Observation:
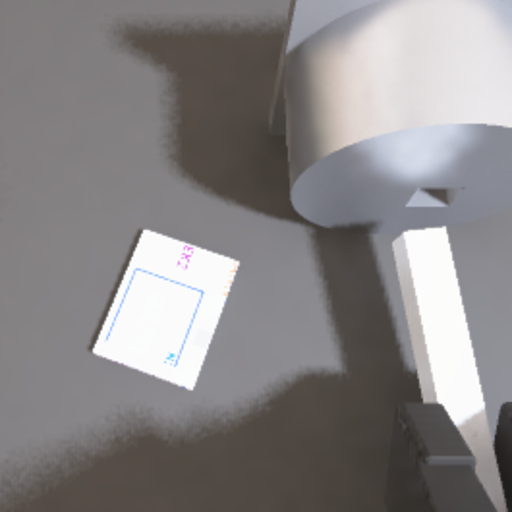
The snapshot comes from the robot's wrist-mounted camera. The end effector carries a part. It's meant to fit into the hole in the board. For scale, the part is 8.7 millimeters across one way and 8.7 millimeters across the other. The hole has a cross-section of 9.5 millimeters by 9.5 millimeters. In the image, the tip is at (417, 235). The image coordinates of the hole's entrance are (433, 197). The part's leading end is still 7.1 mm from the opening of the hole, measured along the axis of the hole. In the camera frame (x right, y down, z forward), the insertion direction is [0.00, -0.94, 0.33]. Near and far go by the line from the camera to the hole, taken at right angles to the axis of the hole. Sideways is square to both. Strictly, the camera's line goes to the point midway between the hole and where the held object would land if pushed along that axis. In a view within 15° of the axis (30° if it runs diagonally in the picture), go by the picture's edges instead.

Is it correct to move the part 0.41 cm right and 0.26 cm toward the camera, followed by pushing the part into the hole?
Not yet. Tilt the part's back end 4 degrees left and 7 degrees toward the camera, pivoting on its tip. Then make that move, and push it straight in.

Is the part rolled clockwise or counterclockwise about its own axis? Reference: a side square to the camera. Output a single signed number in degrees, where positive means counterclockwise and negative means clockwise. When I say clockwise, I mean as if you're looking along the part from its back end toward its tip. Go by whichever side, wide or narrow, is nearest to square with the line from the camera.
-20
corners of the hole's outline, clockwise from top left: (418, 188), (464, 187), (448, 206), (404, 207)
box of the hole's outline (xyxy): [404, 187, 464, 207]
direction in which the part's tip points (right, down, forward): [-0.11, -0.96, 0.25]
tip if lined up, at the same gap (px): (438, 228)
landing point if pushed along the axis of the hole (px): (414, 205)
